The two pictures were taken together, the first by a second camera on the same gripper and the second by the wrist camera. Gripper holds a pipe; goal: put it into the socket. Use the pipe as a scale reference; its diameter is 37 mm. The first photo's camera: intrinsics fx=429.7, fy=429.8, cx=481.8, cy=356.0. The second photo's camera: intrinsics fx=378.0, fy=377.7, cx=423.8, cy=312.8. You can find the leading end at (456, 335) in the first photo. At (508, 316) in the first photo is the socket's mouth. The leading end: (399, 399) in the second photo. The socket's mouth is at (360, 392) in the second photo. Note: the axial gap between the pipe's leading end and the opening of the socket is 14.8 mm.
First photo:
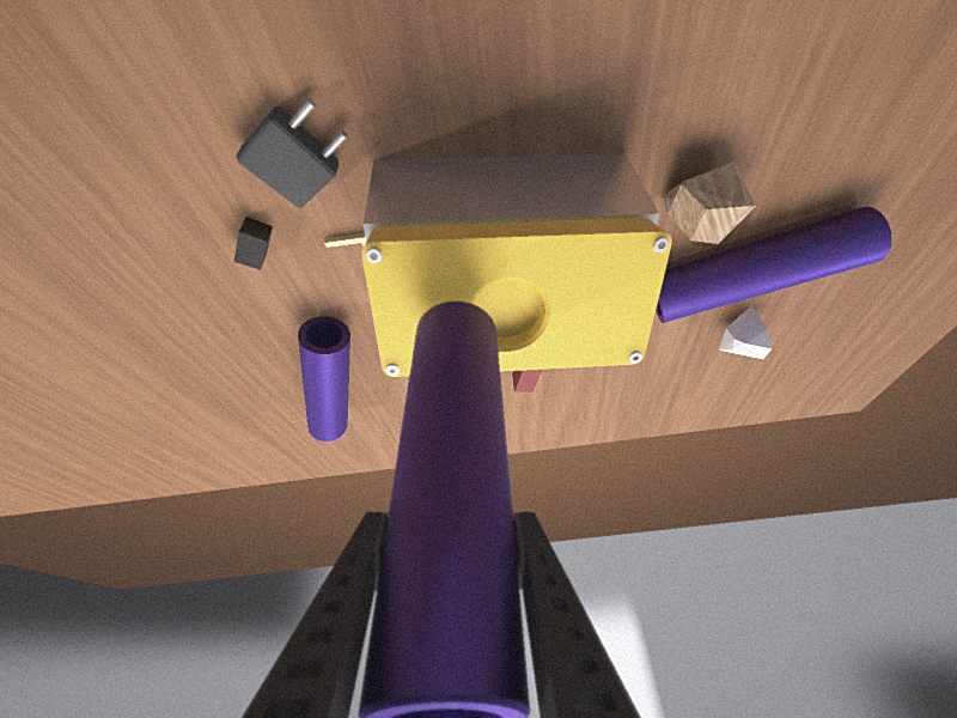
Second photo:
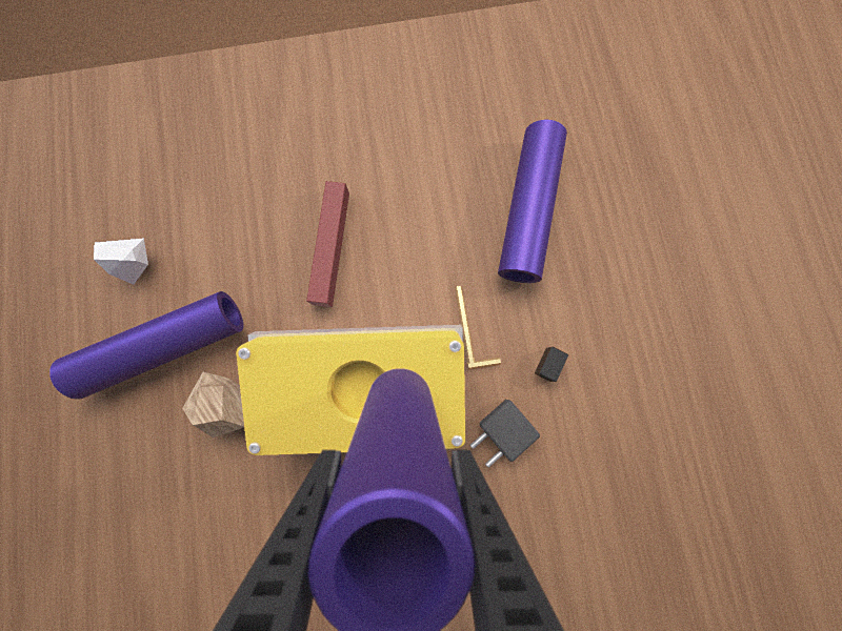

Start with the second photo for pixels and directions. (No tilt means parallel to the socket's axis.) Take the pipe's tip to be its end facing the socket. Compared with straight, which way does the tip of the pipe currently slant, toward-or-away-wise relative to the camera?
Away from the camera
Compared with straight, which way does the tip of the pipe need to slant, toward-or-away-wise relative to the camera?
Toward the camera
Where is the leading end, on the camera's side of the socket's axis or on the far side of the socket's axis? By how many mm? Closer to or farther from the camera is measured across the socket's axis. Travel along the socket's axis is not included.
Camera's side, 7.9 mm
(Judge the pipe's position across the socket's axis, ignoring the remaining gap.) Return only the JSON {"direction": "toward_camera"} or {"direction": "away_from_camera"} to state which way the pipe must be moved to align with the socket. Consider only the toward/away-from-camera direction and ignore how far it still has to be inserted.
{"direction": "away_from_camera"}
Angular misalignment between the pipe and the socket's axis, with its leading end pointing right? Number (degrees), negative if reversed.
-1
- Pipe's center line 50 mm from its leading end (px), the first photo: (454, 417)
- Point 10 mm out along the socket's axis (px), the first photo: (510, 327)
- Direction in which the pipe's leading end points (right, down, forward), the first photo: [-0.03, -0.64, 0.77]
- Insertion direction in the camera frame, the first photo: [-0.07, -0.56, 0.82]
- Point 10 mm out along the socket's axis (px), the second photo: (357, 398)
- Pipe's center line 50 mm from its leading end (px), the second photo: (398, 430)
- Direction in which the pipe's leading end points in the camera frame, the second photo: [-0.05, -0.05, 1.00]
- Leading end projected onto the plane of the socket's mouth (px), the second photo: (401, 390)
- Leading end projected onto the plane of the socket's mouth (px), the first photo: (456, 319)
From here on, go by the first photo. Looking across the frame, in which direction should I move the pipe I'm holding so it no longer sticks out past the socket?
To the right.
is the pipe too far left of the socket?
yes
